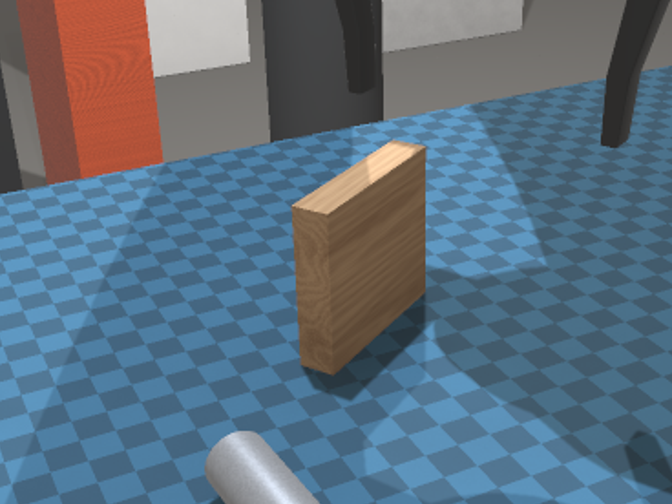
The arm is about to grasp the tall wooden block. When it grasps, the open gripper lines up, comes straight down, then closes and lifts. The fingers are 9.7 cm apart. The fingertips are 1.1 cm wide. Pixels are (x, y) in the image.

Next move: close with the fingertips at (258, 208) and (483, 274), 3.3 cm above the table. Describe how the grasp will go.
It's held firmly, and lifts cleanly.
